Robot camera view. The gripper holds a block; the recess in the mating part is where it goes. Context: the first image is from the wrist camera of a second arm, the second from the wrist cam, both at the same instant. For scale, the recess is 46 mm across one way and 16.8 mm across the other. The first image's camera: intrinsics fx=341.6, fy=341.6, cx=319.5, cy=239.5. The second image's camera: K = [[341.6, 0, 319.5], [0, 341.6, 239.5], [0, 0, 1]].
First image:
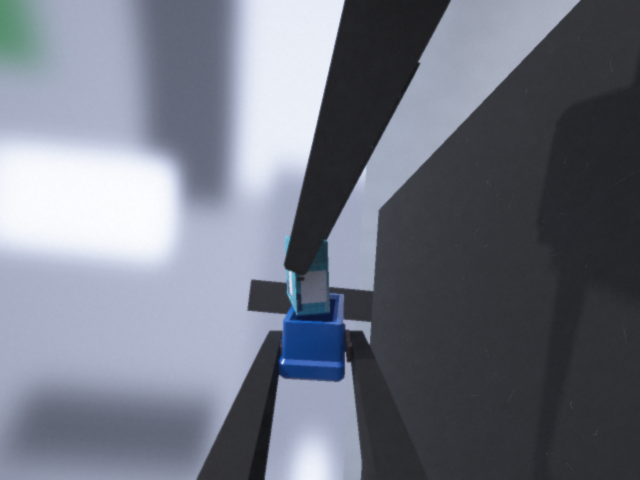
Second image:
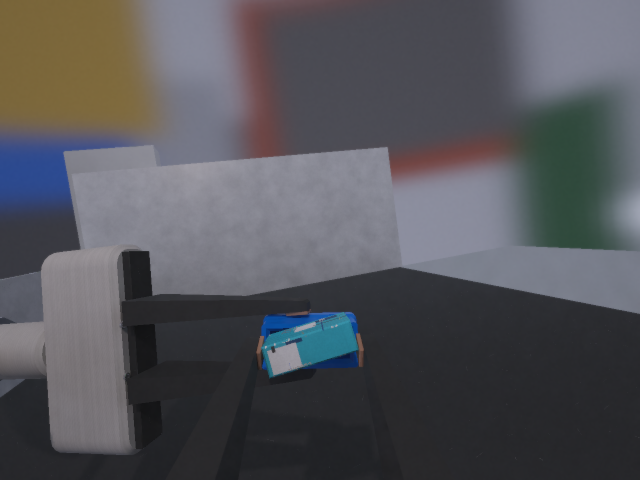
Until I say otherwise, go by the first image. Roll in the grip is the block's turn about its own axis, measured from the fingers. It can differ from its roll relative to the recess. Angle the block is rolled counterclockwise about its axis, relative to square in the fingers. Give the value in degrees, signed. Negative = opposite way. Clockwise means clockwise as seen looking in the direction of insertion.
+16
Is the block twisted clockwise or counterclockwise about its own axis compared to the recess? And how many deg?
Counterclockwise, 16 deg
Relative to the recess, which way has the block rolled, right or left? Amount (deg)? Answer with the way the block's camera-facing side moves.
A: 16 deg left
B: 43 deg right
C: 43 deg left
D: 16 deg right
D
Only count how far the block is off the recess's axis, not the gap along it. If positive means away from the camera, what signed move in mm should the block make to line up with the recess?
-0.9 mm
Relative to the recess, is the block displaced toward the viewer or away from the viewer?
Away from the viewer
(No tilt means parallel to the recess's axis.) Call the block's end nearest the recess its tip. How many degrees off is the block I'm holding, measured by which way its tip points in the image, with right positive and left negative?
3°
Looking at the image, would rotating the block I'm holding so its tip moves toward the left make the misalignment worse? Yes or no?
No
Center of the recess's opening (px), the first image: (317, 305)
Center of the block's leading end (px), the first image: (306, 303)
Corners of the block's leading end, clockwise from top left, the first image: (288, 295), (312, 293), (327, 313), (298, 316)
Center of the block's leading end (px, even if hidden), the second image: (310, 335)
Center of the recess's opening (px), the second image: (310, 345)
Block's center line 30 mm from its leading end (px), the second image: (310, 347)
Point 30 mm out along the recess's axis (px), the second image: (309, 363)
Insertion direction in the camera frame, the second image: [-0.02, 0.03, 1.00]
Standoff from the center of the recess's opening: 0.0009 m
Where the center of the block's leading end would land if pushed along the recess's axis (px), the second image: (310, 335)
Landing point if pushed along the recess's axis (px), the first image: (306, 305)
